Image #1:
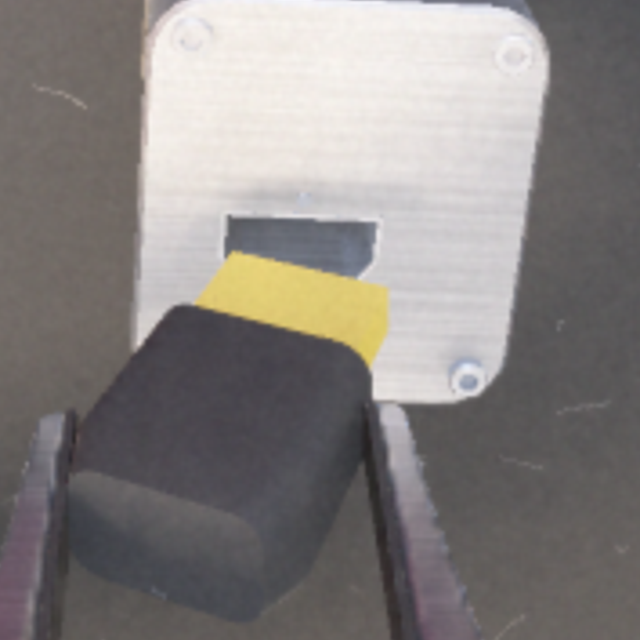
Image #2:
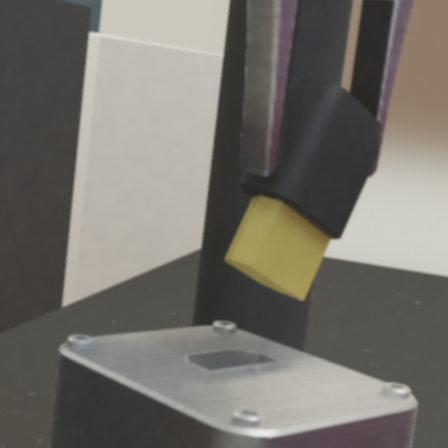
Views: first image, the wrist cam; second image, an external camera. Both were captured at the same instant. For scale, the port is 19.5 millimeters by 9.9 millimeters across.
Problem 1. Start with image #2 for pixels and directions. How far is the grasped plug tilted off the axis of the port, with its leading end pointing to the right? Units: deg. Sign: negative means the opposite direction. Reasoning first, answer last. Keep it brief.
Leading end at (260, 278)
30 mm back along its center line: (322, 142)
If it were straight, that would be at (279, 126)
The difference has a component of 46.1 px to the right
At about 5.13 px/mm, that's 46.1 / 5.13 = 9.0 mm
Its rear end leans asin(9.0 / 30) = 17° that way, so its leading end points to the left
=> -17
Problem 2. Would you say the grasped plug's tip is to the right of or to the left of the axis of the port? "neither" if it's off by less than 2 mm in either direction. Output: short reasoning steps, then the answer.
Leading end at (260, 278), port at (228, 359)
Gap along the axis ≈ 17.9 mm
Pushed straight in, it lands at (249, 366)
Its miss has a component of 21.4 px to the right
Scale that way ≈ 5.02 px/mm
Offset = 21.4 / 5.02 = 4.3 mm
=> Right
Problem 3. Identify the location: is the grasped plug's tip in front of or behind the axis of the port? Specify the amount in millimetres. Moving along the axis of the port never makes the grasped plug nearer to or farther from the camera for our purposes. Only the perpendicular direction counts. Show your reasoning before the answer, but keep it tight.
Image #2: leading end at (260, 278), port at (228, 359)
Image #1: leading end at (309, 304), port at (299, 251)
Let g be the gap along the axis, d the offset away from image #2's camera, and s the offset to the right in image #2
s ≈ 4.3 mm
In image #2 it looks 16.3 mm out along the axis: 0.97 g + 0.26 d = 16.3
In image #1 it looks 0.5 mm across the axis (right is positive): -0.83 d - 0.56 s = 0.5
Solving: g = 17.7 mm, d = -3.5 mm
=> 3.5 mm in front
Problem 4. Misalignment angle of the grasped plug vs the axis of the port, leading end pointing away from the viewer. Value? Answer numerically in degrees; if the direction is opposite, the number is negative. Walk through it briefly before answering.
If it were straight, the grasped plug would be seen about 79° from end-on
It's seen about 96° from end-on
Its rear end leans 96 - 79 = 17° away from the viewer, so its leading end points toward the viewer
=> -17
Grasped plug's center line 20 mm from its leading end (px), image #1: (243, 412)
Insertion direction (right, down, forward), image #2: [-0.11, 0.99, 0.13]
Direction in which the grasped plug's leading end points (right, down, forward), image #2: [-0.42, 0.90, -0.13]
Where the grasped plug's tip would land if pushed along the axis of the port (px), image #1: (299, 214)
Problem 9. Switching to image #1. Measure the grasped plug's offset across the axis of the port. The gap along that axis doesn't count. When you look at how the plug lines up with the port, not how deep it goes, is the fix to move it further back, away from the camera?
Yes
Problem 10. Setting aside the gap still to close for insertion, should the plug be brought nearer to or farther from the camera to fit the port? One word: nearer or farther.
farther
